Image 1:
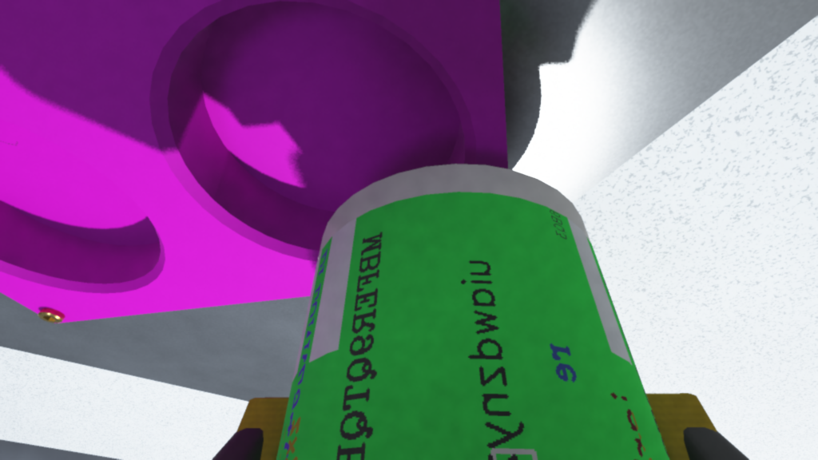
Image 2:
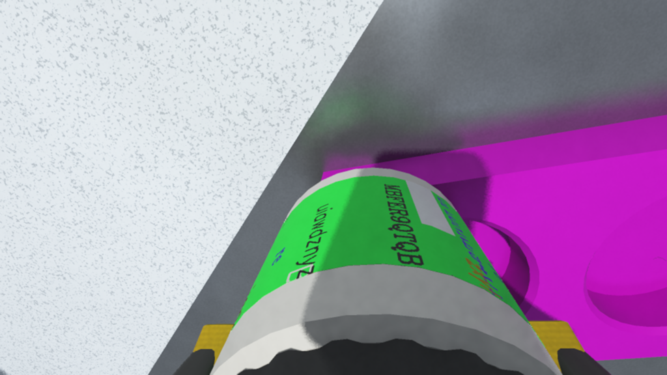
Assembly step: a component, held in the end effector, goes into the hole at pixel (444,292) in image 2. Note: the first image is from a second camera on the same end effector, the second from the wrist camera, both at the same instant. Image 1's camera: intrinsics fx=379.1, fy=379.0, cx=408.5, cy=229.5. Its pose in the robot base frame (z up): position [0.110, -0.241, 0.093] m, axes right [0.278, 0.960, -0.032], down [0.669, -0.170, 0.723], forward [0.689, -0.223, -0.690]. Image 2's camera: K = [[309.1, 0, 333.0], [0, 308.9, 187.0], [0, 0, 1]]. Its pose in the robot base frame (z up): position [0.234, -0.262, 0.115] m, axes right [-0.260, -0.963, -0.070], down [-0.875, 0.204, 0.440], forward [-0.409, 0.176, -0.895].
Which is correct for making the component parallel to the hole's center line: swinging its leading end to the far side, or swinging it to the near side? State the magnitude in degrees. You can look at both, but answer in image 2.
near side, 4°

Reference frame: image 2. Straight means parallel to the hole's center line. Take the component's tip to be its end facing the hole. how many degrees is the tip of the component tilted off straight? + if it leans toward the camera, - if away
-4°

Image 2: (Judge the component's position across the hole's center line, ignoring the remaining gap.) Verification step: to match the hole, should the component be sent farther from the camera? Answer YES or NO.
YES

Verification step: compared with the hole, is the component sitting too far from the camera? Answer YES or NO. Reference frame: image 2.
NO

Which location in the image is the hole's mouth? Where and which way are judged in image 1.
(320, 167)

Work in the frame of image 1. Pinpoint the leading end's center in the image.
(449, 254)

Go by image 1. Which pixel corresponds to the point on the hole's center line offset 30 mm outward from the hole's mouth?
(279, 294)

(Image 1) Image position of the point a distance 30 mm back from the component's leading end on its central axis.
(458, 394)

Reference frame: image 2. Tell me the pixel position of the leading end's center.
(370, 252)

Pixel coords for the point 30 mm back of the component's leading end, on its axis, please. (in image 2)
(374, 329)

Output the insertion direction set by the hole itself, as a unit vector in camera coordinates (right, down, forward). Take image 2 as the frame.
[0.07, -0.44, 0.90]

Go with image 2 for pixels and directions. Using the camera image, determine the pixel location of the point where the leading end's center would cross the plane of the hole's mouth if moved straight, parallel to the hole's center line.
(370, 242)

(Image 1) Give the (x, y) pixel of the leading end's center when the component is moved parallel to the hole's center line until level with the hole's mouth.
(448, 236)
